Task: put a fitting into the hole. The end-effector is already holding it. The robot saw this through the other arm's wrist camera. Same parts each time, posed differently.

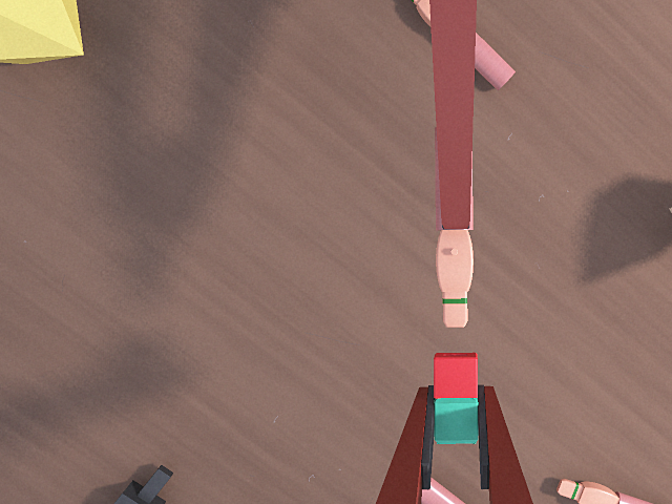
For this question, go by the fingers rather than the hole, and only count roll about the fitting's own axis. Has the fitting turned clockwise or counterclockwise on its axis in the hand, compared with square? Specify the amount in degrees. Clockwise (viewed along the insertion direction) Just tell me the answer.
0°
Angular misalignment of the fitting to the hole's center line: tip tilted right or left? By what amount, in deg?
0°
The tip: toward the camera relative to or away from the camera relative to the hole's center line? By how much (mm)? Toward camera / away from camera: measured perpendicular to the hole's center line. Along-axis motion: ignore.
0.0 mm
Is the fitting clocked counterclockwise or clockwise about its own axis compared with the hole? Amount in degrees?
0°

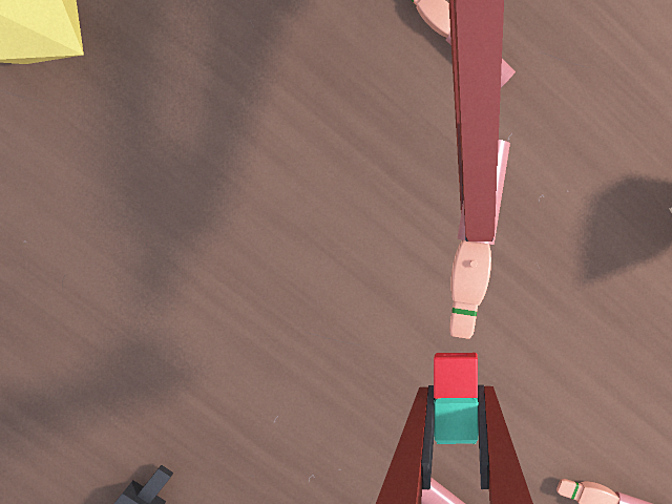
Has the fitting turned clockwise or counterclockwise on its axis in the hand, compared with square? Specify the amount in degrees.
0°
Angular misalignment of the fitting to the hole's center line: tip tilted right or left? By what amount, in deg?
left, 10°
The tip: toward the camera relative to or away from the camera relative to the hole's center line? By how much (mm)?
away, 0.3 mm
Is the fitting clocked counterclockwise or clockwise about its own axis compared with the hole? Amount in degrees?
counterclockwise, 3°

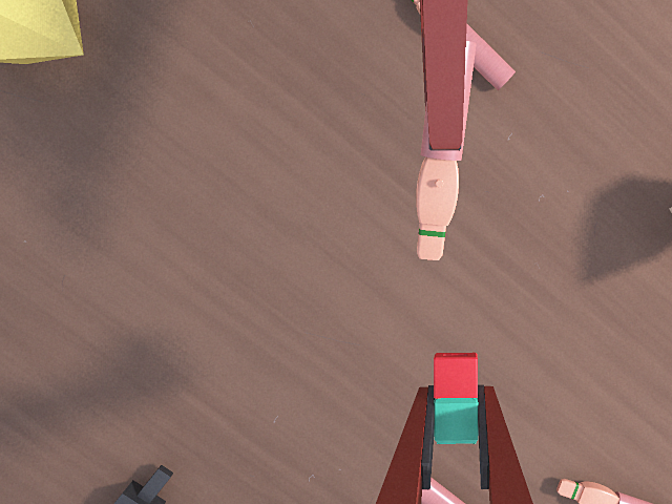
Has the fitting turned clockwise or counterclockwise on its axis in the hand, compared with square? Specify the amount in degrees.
counterclockwise, 3°
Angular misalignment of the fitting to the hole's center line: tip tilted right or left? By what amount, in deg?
left, 7°
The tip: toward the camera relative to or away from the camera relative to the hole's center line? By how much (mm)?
toward, 10.0 mm
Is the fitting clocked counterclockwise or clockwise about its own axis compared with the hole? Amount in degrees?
counterclockwise, 7°
